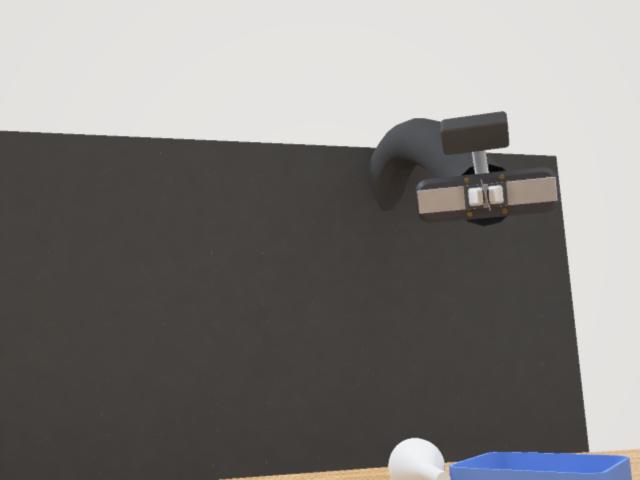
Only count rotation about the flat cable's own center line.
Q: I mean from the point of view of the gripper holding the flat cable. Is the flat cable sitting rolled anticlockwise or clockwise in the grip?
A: clockwise
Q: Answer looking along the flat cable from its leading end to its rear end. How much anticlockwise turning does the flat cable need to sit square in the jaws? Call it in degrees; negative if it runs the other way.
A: -11.7
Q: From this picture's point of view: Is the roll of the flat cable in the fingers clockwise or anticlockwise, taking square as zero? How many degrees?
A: 11.7 degrees anticlockwise
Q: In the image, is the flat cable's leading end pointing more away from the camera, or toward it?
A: toward
